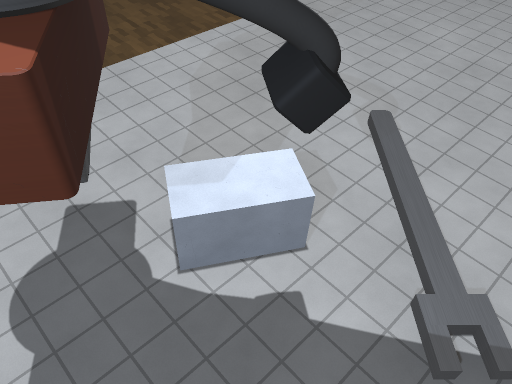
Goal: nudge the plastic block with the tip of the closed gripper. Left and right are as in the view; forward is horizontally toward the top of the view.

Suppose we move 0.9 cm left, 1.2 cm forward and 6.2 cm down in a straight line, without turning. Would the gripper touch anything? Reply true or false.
false
